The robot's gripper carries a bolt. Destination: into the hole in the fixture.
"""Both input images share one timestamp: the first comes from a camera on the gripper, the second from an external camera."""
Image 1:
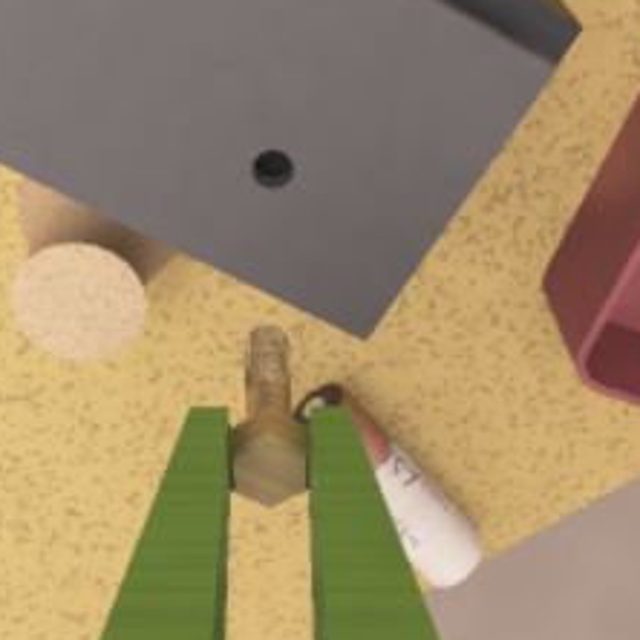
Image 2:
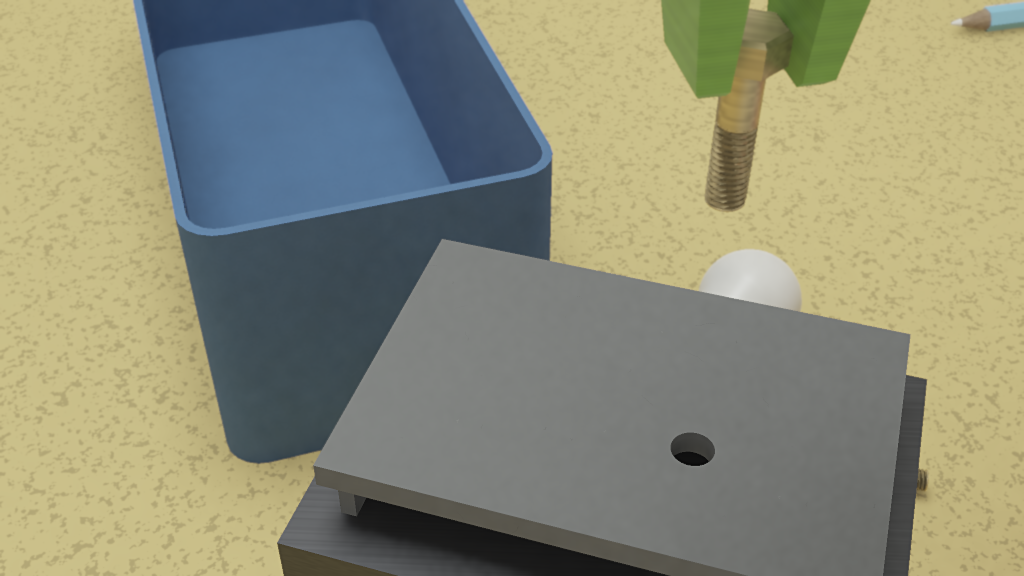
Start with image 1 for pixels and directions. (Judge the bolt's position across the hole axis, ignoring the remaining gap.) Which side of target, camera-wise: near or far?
Far.
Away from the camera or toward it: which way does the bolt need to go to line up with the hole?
toward
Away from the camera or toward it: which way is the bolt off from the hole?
away
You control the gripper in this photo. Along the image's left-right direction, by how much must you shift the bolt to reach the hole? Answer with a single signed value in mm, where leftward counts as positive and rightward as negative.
-1 mm
